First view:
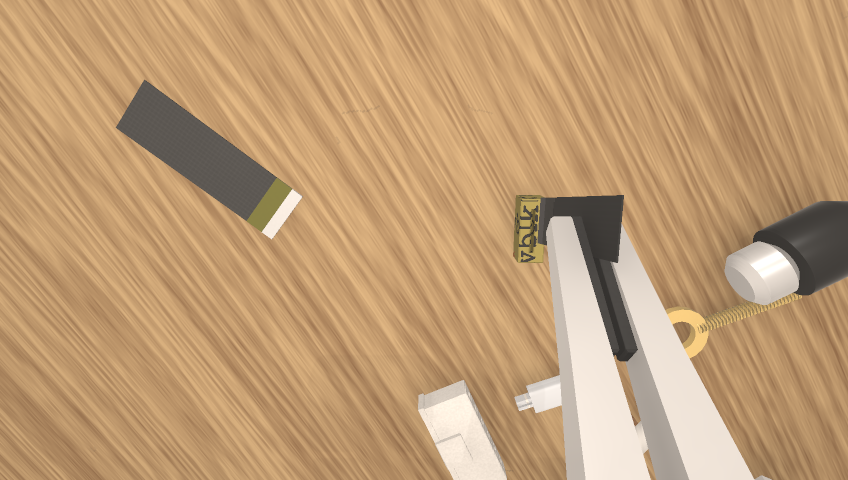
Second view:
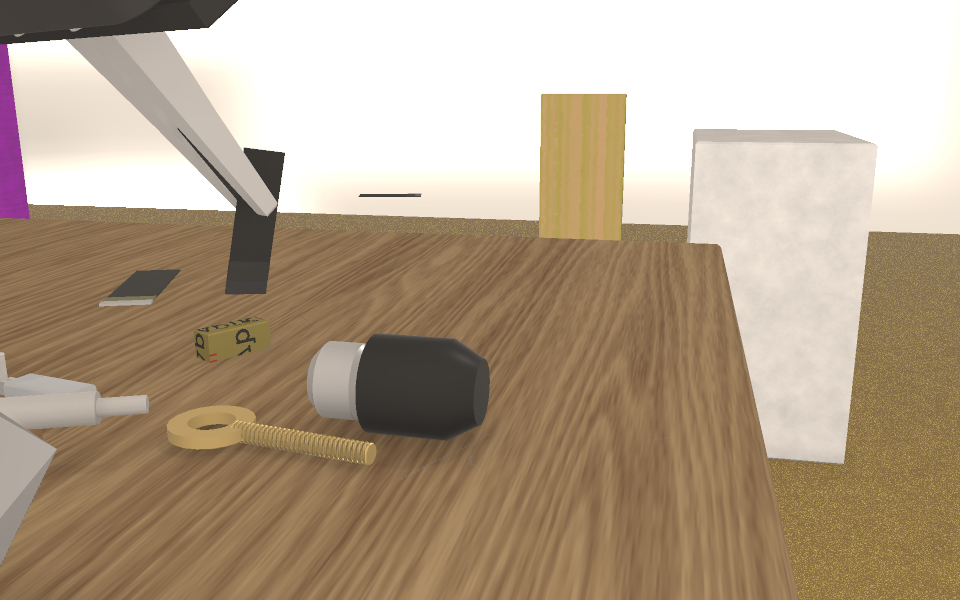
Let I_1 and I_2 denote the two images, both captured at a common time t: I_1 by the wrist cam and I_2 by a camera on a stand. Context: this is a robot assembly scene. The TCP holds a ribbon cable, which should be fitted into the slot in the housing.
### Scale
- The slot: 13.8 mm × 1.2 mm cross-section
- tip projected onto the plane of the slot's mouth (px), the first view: (533, 215)
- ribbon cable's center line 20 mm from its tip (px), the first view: (569, 223)
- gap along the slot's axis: 8.6 mm
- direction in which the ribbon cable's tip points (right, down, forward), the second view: [-0.18, 0.96, 0.20]
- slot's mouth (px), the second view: (232, 324)
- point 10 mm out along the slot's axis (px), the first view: (540, 239)
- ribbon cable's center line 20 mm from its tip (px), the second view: (254, 228)
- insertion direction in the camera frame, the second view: [0.00, 0.97, 0.24]
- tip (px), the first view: (540, 220)
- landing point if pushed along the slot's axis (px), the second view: (247, 321)
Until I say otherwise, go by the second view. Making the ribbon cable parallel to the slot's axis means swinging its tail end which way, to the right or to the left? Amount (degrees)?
left, 11°
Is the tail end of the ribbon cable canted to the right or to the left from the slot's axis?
right
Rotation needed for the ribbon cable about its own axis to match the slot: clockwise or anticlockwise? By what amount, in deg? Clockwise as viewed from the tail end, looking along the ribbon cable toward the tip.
anticlockwise, 4°
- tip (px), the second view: (245, 293)
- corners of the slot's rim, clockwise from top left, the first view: (531, 210), (535, 210), (533, 253), (529, 253)
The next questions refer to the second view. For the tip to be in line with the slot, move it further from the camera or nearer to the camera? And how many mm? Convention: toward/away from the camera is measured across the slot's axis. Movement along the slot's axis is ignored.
nearer, 2.8 mm
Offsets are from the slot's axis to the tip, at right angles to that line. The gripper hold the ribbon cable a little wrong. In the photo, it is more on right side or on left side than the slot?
Right side
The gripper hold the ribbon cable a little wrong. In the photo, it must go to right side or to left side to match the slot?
Left side
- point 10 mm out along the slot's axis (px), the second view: (229, 292)
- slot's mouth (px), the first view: (532, 231)
